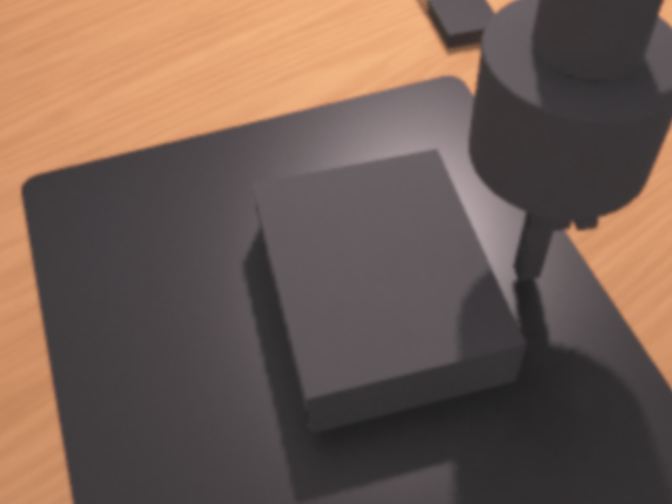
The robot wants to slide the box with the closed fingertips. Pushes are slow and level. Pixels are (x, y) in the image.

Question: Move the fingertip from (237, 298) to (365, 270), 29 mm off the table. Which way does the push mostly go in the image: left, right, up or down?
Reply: right

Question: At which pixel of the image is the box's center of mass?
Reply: (379, 279)

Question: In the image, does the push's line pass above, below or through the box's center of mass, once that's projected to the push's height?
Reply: Through it

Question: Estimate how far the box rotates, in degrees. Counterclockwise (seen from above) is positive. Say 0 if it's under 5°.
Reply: 0
